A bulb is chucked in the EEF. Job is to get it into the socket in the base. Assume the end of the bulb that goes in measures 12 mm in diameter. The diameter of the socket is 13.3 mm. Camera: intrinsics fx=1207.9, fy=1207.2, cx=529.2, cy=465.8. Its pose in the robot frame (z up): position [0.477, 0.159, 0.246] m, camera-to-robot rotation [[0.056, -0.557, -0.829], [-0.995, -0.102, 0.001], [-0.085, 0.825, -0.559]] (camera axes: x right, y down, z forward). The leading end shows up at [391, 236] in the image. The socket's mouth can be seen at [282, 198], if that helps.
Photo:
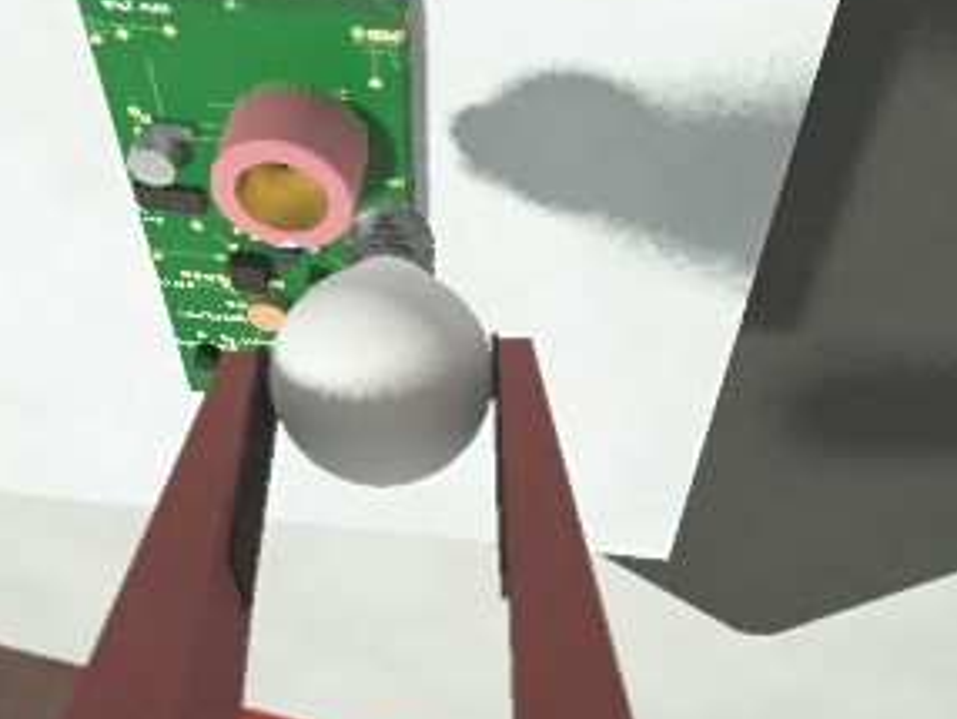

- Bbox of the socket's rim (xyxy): [234, 162, 329, 232]
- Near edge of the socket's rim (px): [288, 165]
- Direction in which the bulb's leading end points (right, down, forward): [-0.04, -0.74, 0.67]
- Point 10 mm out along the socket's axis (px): [267, 250]
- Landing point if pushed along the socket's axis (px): [399, 197]
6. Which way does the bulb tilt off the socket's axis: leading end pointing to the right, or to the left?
Left
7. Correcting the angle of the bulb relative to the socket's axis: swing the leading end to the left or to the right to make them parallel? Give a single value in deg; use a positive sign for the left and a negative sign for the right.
-4
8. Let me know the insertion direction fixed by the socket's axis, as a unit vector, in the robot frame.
[0.00, 0.00, -1.00]
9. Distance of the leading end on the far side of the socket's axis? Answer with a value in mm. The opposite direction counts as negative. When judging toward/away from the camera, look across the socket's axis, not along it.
-6.4
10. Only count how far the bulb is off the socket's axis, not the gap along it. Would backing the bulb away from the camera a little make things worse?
No
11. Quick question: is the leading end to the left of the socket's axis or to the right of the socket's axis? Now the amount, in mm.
15.5 mm right
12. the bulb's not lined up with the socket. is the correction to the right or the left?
to the left
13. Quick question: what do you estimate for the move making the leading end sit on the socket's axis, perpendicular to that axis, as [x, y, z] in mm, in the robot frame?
[-2.4, 16.6, 0.0]
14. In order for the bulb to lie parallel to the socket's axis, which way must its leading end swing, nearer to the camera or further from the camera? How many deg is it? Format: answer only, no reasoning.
10° nearer
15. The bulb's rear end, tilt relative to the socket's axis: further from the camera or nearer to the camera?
Nearer
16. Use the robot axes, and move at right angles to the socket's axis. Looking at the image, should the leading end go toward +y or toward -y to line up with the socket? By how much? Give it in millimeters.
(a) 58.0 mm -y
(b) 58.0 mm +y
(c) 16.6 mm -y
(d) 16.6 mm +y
d
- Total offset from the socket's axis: 16.8 mm
